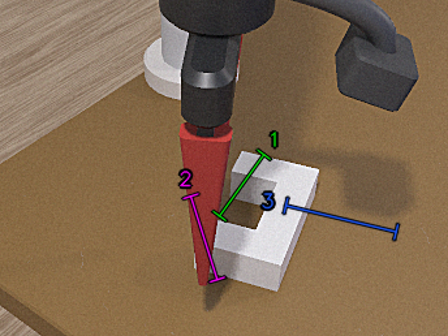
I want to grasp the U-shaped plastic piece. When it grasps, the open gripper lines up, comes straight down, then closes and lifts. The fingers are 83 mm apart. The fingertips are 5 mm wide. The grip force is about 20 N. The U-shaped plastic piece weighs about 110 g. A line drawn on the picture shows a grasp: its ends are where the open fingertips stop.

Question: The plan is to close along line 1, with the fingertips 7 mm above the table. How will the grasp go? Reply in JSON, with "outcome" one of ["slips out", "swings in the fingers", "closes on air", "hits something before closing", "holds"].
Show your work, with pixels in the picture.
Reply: Open fingertips: (219, 216) and (263, 154)
Way in: clear.
The fingers overlap it by 20 mm from their tips.
Width at the pads: 26 mm
Once gripped, the pads press on it about 5° from head-on.
Weight: about 110 g
Center of mass: (265, 219), 50 mm horizontally from the middle of where it's gripped
The pads can hold that.
Answer: {"outcome": "holds"}
